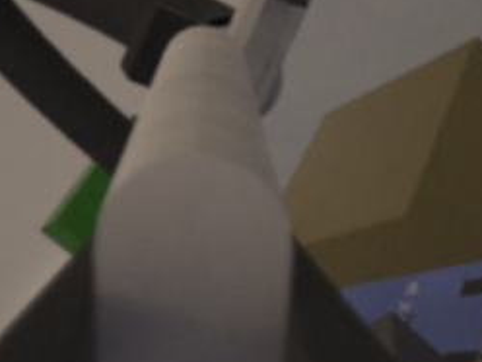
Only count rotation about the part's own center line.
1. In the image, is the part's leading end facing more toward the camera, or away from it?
away
